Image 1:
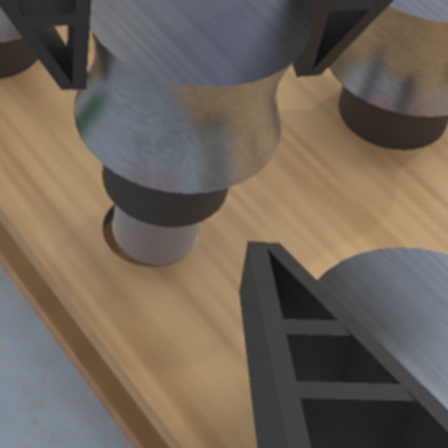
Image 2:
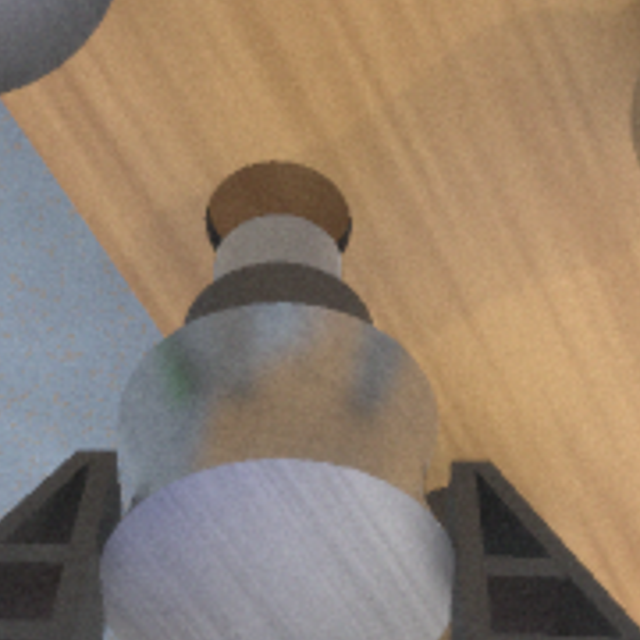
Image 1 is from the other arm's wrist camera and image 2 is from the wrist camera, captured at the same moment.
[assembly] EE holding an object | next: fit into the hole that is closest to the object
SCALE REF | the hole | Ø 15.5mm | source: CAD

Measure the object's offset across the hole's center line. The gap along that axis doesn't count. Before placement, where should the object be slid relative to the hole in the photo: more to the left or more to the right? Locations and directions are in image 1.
It should be slid more to the left.

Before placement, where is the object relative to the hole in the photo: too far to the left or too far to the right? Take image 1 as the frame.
It's too far to the right.

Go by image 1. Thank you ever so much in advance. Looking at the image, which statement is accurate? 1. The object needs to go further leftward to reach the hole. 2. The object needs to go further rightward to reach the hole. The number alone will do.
1

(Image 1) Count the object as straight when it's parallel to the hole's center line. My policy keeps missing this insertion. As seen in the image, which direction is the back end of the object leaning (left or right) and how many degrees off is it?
Right, 2.8 degrees

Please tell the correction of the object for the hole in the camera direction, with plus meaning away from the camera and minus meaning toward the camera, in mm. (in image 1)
+3.1 mm

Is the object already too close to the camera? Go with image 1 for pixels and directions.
Yes

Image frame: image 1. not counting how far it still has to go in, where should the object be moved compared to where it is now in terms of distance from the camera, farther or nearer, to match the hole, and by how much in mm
farther, 3.1 mm
